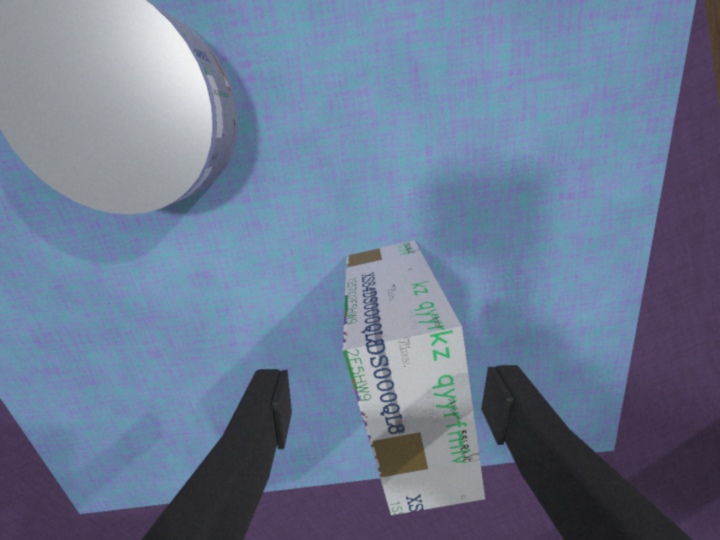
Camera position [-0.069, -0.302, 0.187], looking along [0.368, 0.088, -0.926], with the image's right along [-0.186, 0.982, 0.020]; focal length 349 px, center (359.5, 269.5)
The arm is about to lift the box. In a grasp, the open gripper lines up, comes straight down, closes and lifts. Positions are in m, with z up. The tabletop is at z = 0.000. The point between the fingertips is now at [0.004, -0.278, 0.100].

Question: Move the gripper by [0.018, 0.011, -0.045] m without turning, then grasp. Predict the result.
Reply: It's held firmly, and lifts cleanly.

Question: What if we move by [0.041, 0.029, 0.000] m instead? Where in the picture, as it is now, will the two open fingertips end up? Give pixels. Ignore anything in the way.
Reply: [358, 489] and [524, 485]

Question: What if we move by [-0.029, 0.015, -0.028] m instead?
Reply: [353, 279] and [521, 277]

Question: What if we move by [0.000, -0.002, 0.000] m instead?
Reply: [283, 390] and [477, 386]

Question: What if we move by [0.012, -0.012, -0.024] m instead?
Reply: [267, 368] and [424, 365]

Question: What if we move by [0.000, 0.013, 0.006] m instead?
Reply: [330, 410] and [530, 406]

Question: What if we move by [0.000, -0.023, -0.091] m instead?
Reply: [276, 269] and [387, 268]

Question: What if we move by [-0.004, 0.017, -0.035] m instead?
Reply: [347, 328] and [496, 326]

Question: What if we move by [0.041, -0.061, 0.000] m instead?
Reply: [96, 460] and [276, 456]
